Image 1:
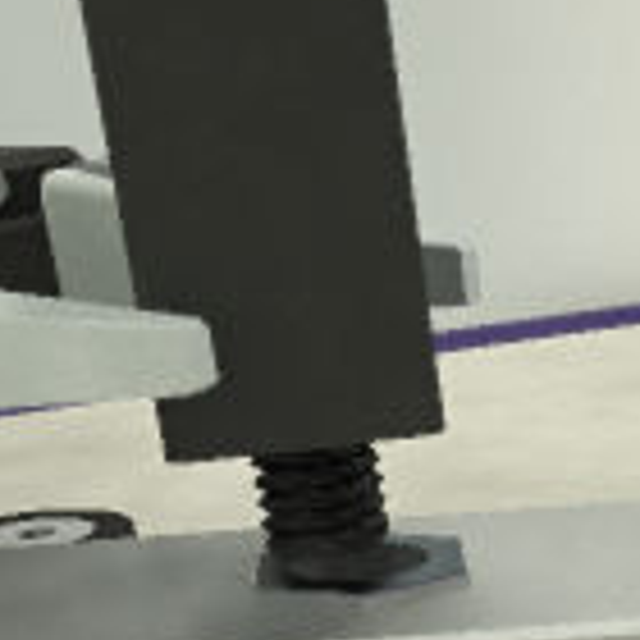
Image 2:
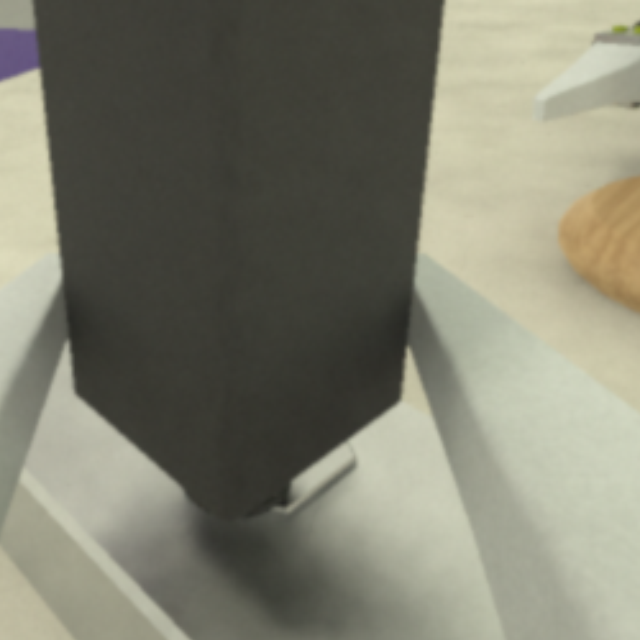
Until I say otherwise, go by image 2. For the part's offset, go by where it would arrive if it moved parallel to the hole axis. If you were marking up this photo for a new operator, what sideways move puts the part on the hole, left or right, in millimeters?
Right, 3.8 mm

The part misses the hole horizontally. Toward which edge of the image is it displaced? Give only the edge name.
left

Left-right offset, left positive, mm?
3.8 mm

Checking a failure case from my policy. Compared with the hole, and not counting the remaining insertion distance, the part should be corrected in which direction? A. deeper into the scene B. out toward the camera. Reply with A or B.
A

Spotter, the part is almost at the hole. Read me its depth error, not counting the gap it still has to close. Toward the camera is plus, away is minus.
+8.5 mm

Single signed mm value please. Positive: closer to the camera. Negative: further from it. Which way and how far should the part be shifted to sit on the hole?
-8.5

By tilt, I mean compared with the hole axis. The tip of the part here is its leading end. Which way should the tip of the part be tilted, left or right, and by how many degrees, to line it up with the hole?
Right, 3 degrees

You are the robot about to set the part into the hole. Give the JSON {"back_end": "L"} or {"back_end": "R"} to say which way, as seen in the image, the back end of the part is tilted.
{"back_end": "R"}
